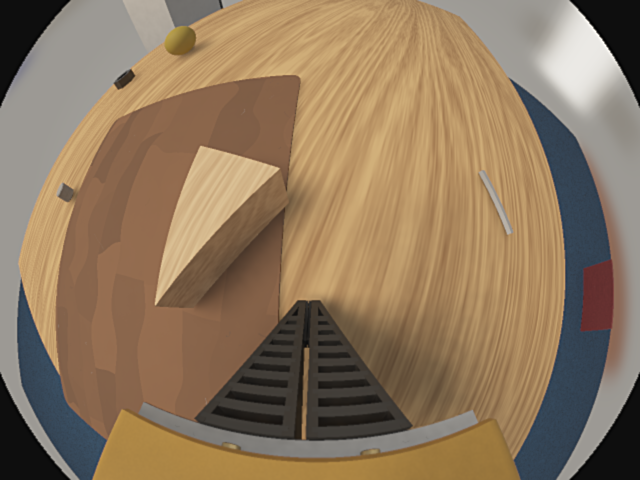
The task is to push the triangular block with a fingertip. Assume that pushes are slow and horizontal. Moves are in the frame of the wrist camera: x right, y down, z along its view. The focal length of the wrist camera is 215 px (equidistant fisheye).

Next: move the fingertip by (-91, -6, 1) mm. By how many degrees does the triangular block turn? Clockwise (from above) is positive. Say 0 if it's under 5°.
24
